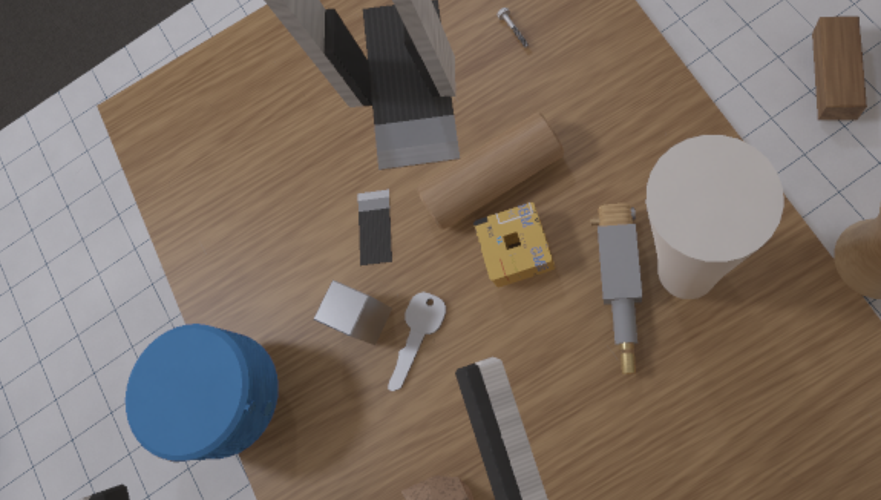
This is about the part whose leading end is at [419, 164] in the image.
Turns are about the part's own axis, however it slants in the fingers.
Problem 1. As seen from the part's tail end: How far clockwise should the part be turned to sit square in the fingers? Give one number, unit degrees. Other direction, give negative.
8.3
